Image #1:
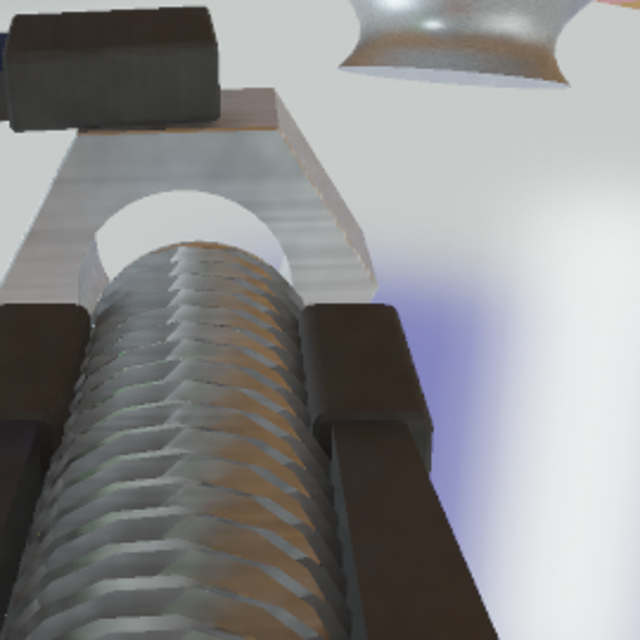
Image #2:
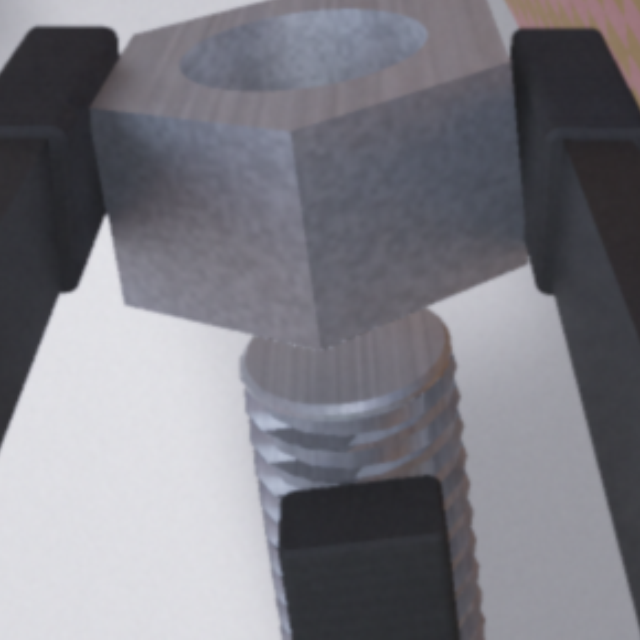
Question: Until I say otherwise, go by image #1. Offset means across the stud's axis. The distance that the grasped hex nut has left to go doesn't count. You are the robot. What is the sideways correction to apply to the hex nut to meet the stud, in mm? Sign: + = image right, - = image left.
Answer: +2.1 mm
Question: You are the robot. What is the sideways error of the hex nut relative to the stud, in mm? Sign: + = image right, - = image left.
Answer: -2.1 mm
